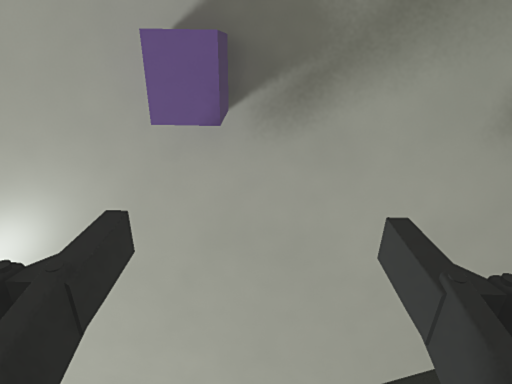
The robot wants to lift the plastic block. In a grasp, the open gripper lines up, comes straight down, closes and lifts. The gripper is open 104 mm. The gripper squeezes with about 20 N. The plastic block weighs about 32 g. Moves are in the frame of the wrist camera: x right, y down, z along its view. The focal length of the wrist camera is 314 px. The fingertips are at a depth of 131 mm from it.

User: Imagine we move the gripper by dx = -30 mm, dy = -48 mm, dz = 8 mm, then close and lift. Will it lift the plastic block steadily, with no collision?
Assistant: Yes
